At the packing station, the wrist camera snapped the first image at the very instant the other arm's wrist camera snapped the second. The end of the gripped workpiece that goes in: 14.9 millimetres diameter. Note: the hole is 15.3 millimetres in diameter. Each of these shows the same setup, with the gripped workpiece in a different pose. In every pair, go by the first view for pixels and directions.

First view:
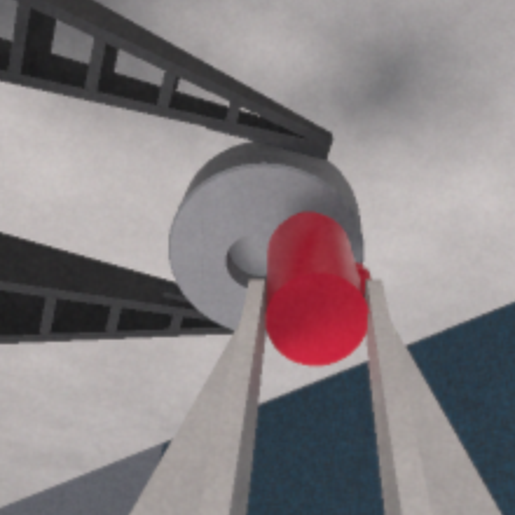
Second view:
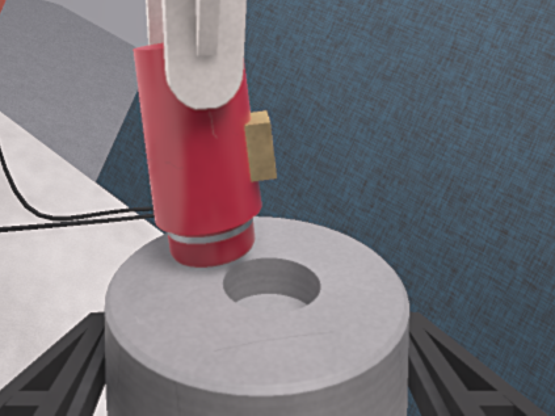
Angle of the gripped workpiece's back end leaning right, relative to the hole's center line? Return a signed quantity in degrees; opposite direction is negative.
2.9
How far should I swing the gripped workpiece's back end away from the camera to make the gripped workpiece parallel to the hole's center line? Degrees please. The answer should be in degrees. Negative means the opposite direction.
6.6
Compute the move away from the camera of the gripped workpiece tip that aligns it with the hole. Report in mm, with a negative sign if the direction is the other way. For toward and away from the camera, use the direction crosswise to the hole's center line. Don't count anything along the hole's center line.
7.7
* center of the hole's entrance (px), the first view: x=257, y=262
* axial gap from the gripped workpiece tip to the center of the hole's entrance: 1.0 mm

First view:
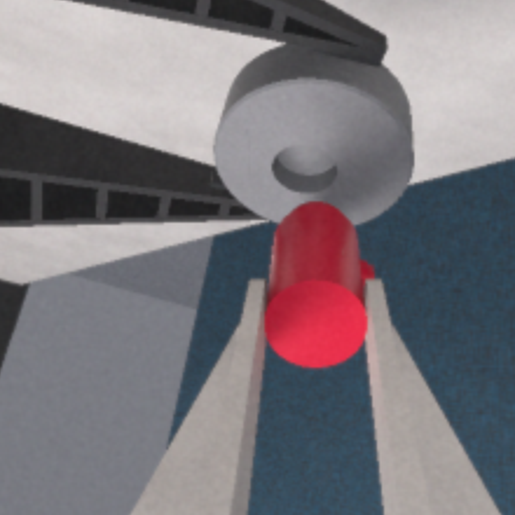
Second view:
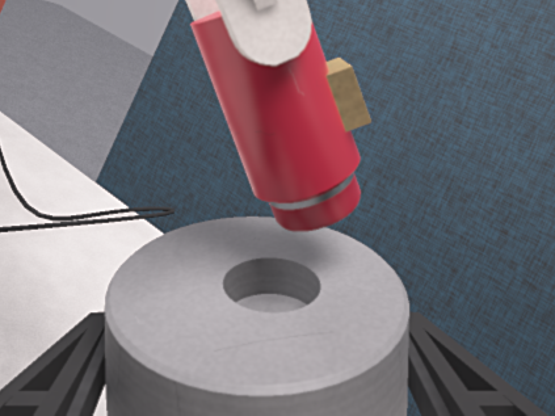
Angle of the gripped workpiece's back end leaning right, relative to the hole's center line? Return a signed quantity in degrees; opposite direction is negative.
2.3
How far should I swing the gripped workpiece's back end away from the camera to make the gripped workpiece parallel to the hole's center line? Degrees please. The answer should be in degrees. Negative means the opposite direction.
20.1
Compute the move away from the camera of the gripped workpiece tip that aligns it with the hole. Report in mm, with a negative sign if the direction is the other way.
-9.1
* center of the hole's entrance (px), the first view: x=304, y=169
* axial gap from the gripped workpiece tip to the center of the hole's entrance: 9.7 mm

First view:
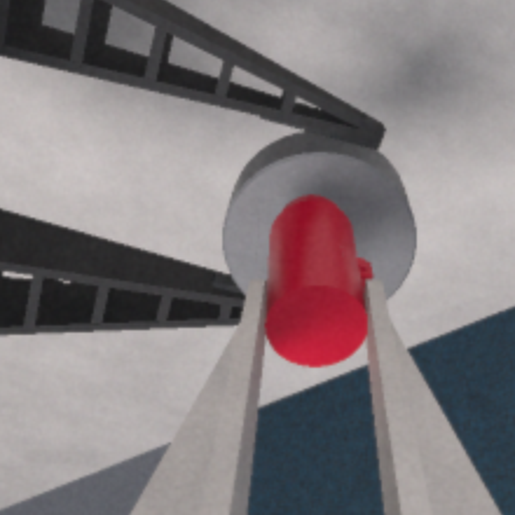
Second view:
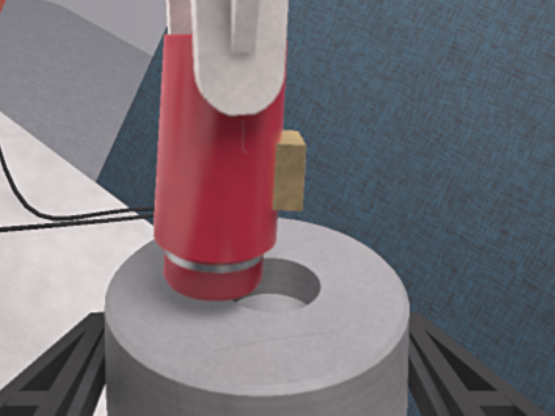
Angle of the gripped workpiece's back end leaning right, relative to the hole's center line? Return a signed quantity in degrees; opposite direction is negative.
2.2
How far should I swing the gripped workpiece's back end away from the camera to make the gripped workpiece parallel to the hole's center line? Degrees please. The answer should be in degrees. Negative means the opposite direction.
-3.9
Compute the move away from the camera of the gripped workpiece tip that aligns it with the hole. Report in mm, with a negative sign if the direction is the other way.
9.4
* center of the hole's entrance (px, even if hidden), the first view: x=311, y=251
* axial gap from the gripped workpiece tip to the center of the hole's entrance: 2.6 mm

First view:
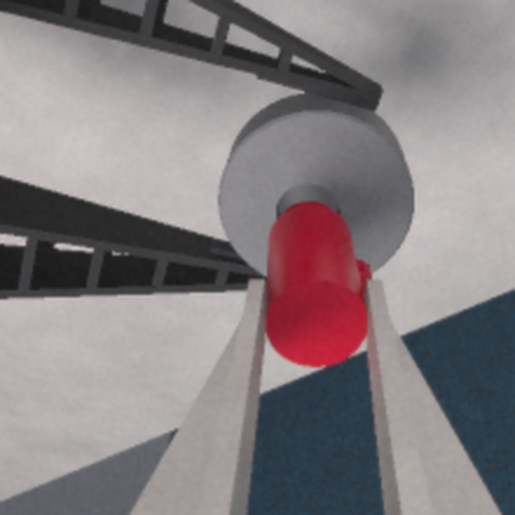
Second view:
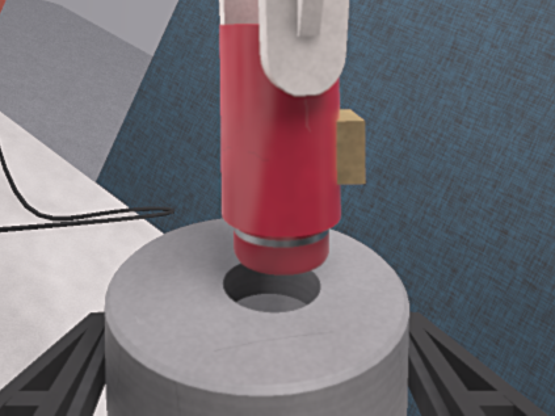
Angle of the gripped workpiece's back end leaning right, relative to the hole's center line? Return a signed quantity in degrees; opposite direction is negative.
3.2
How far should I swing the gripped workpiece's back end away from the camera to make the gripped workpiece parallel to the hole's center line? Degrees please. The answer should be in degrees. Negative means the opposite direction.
-0.1
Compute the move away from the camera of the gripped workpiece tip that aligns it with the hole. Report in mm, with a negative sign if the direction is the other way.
-1.7
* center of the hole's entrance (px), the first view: x=308, y=213
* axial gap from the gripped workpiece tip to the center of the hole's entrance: 4.5 mm

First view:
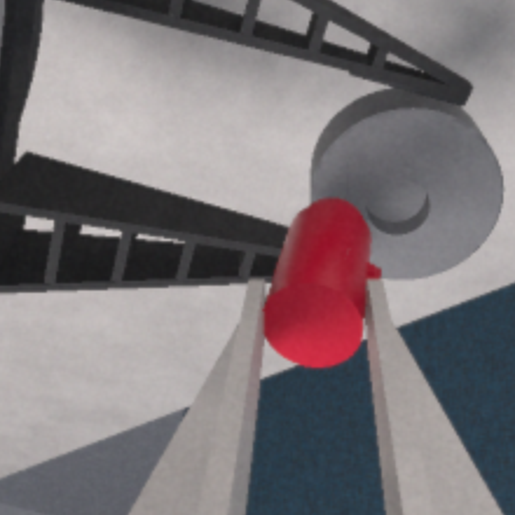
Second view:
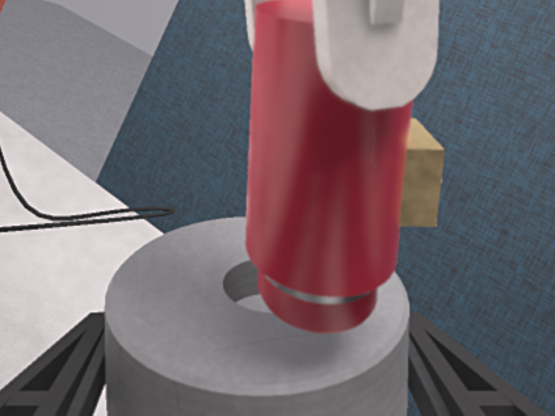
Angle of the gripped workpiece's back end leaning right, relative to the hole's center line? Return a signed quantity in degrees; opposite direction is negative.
-7.3
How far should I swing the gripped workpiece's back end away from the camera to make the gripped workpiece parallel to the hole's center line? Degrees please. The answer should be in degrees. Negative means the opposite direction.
1.2
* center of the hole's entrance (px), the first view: x=398, y=207
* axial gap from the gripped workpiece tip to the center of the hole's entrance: 7.8 mm

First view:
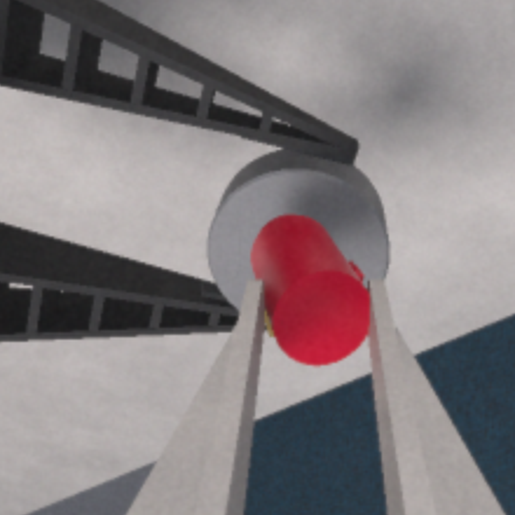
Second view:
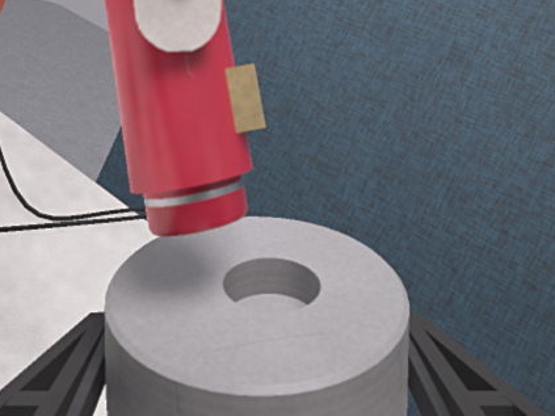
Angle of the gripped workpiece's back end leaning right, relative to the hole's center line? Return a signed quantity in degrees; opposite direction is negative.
13.8
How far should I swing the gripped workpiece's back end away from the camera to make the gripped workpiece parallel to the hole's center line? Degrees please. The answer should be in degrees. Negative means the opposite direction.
8.7
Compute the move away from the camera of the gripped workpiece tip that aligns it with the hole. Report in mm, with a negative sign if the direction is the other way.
11.3
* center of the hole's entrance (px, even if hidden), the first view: x=290, y=262
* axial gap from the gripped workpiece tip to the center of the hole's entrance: 11.0 mm
